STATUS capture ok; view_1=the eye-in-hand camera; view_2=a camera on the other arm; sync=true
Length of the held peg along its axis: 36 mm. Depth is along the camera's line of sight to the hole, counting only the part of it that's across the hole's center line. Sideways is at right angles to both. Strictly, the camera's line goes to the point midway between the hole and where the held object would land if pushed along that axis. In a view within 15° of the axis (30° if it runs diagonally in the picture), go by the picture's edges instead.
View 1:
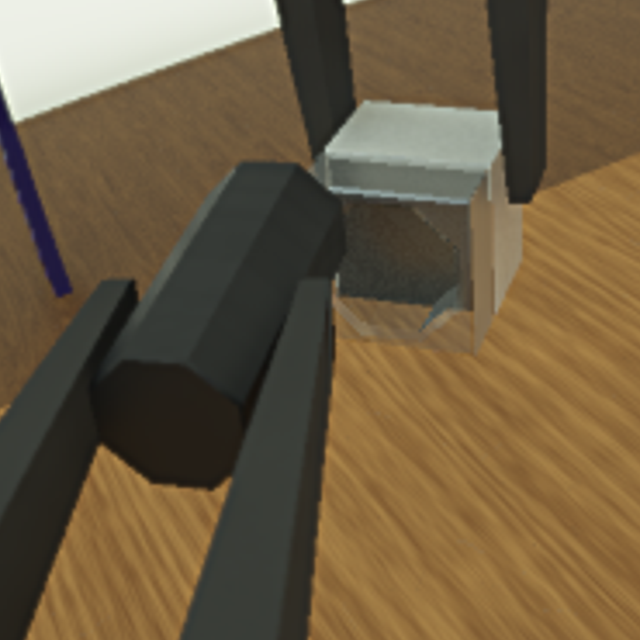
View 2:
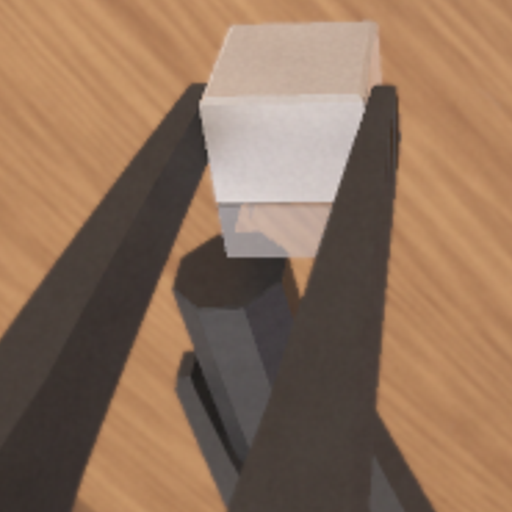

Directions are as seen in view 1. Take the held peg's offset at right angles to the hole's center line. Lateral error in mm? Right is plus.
-13 mm

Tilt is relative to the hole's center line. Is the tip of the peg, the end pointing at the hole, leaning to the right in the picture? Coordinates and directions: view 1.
No
